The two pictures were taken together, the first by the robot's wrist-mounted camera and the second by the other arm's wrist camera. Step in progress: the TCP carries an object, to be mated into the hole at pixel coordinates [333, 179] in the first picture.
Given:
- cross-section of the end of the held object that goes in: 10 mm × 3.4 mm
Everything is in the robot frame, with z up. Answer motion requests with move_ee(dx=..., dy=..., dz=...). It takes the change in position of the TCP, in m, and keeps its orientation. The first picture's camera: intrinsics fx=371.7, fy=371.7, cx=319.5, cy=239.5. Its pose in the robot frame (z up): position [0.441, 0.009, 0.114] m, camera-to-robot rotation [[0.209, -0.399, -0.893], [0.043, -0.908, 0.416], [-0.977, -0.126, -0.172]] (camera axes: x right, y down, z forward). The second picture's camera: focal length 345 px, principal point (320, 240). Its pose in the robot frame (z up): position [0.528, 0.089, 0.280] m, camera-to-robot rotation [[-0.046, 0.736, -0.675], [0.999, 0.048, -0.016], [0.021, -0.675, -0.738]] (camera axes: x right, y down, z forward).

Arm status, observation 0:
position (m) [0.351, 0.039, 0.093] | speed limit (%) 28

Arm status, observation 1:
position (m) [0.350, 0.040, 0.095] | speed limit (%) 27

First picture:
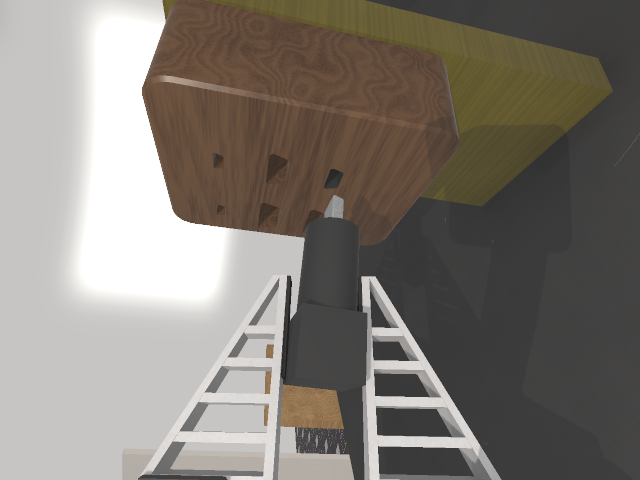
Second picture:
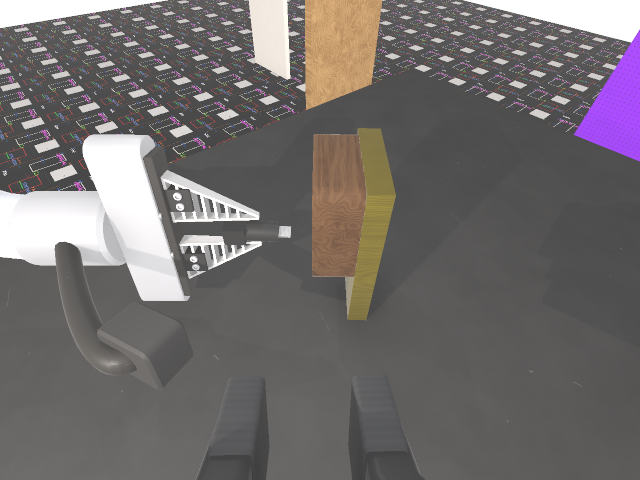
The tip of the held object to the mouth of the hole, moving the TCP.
move_ee(dx=-0.010, dy=0.016, dz=-0.002)
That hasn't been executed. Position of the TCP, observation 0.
[0.351, 0.039, 0.093]
